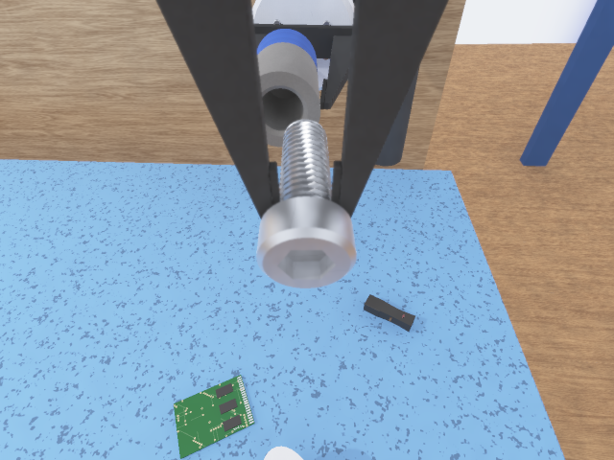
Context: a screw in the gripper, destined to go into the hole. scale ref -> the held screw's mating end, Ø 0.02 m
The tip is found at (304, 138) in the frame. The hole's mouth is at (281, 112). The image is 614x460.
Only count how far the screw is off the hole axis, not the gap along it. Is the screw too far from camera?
Yes
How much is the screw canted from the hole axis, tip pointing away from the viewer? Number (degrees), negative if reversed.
-3
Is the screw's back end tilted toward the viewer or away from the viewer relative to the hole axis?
away
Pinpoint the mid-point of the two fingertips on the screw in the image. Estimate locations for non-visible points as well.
(306, 230)
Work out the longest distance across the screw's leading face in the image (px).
40 px
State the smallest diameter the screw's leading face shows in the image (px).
35 px
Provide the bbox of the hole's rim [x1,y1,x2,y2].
[258, 90, 303, 132]
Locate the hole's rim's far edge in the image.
(280, 132)
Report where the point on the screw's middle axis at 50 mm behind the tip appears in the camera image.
(306, 220)
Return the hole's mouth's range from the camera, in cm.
16.0 cm
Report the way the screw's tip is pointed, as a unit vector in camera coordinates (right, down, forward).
[-0.01, -0.75, 0.66]
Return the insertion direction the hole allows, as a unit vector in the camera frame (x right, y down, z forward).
[-0.01, -0.72, 0.69]
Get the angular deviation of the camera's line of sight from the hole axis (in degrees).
26 degrees
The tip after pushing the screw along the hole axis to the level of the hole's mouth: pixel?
(304, 122)
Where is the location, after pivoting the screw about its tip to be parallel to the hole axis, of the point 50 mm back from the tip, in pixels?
(305, 215)
